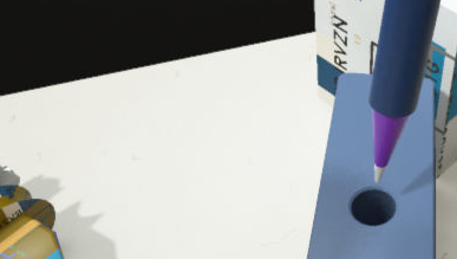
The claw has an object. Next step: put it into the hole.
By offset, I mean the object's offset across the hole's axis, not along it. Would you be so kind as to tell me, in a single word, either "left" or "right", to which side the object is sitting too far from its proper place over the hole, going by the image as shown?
right
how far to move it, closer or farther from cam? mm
farther, 1.8 mm
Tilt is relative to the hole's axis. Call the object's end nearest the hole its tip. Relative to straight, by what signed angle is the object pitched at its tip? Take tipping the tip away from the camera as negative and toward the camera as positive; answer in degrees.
+4°
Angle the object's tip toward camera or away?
away
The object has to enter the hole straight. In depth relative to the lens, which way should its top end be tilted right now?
Toward the lens
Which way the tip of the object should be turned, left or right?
It should be turned to the right.
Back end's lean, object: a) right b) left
a
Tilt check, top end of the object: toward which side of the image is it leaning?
Right
